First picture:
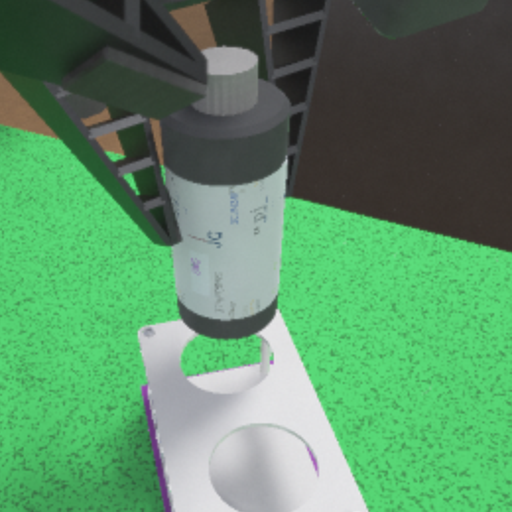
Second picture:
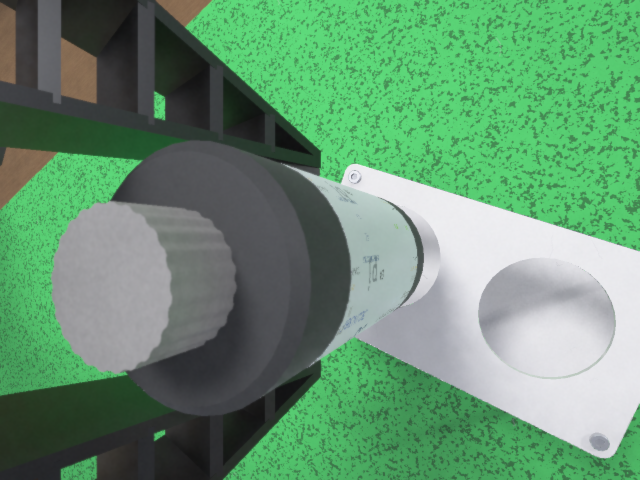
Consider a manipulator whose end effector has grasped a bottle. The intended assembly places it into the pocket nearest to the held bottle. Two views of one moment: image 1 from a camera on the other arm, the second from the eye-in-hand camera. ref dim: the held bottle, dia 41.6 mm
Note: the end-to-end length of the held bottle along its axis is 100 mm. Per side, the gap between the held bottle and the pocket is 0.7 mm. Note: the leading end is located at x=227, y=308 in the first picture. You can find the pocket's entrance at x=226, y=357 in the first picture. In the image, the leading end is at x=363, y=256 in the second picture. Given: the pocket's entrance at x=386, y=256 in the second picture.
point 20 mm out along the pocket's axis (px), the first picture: x=225, y=325
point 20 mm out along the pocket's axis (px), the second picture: x=372, y=258
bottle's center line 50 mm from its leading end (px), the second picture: x=297, y=264
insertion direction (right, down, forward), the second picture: [0.41, 0.00, 0.91]
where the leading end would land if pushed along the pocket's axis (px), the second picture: x=386, y=253
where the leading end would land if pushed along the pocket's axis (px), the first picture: x=228, y=355
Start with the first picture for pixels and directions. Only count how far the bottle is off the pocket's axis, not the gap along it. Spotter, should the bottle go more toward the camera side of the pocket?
Yes
